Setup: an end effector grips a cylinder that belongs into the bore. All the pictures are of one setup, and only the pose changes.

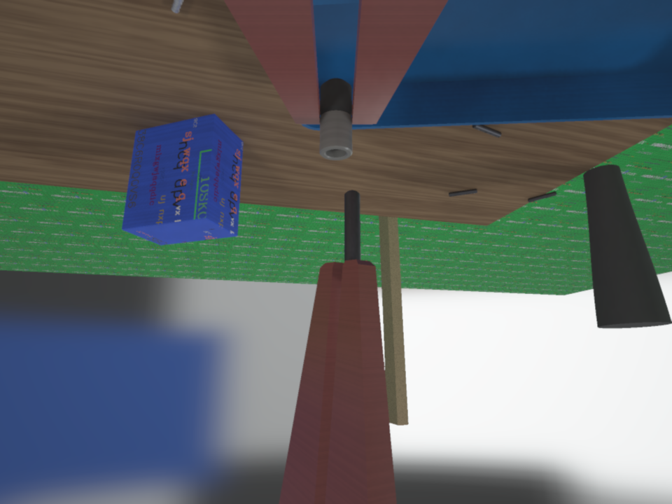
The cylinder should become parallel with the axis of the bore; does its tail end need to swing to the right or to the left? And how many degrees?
0°
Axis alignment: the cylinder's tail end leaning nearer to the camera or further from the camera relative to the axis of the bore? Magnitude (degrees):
Nearer, 7°
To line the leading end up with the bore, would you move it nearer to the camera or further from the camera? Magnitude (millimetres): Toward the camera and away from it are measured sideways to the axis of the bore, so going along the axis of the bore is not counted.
Further, 3 mm
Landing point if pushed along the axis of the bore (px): [351, 150]

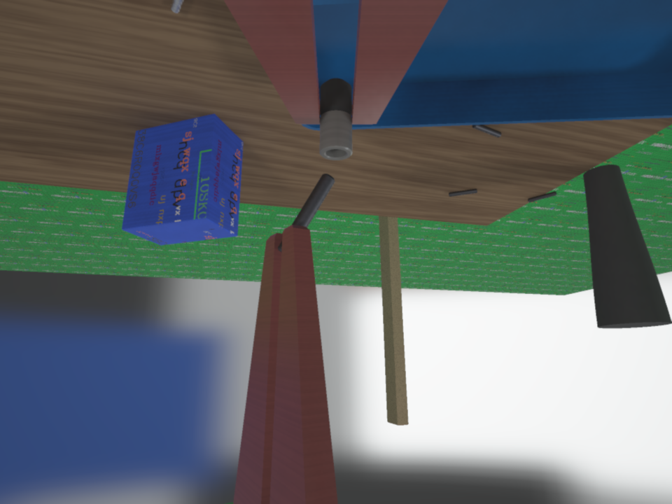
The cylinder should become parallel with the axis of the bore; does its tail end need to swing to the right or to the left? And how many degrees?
Right, 30°
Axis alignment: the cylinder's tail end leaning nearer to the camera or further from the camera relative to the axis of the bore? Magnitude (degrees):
Further, 4°
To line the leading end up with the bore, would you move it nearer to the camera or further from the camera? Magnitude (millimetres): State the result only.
Nearer, 4 mm
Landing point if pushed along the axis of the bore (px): [329, 159]

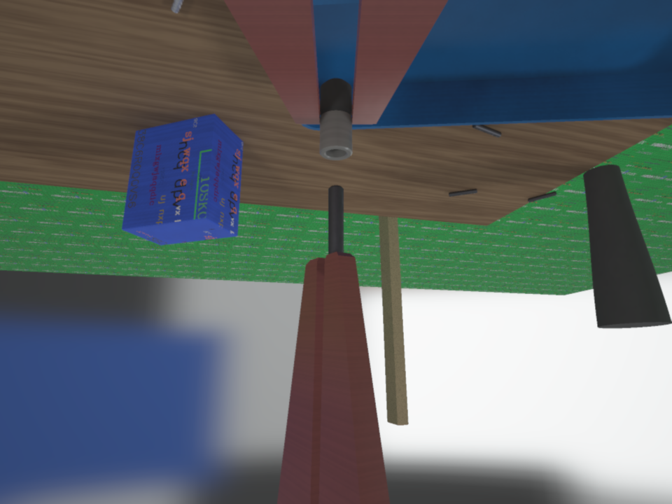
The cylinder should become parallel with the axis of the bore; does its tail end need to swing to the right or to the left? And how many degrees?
0°
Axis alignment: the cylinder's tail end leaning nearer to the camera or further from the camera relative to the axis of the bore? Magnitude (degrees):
0°
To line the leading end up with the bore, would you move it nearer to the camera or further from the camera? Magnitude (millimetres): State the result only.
0 mm
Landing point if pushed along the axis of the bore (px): [336, 154]

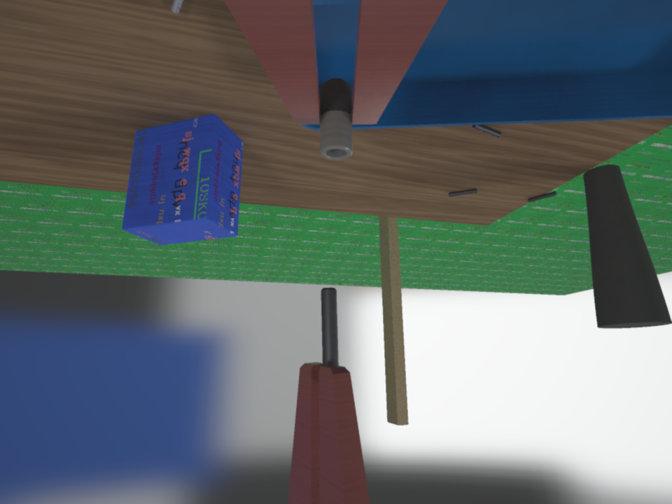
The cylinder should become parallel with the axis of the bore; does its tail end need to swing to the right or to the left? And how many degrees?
Left, 2°
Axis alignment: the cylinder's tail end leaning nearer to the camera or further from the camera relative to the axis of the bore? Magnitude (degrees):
Further, 2°
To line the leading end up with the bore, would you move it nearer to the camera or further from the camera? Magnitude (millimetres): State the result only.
Nearer, 2 mm
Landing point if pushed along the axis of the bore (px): [329, 156]

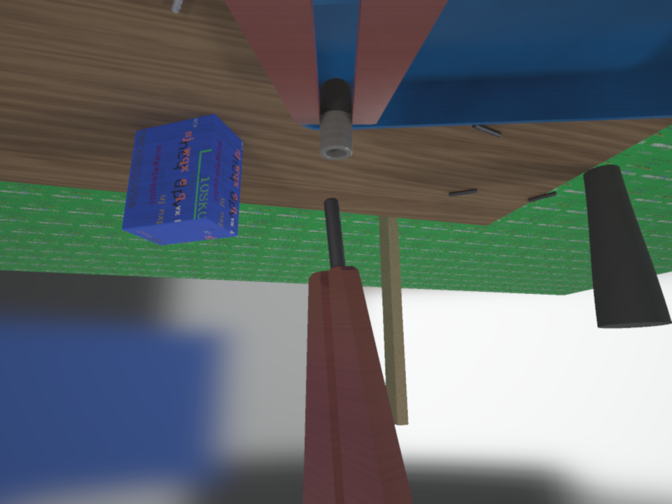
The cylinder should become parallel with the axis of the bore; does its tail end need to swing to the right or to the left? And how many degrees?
Left, 6°
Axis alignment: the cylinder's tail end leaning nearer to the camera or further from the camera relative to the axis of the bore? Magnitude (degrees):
Nearer, 1°
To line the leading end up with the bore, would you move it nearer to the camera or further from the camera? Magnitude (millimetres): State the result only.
Nearer, 2 mm
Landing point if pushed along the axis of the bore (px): [331, 156]
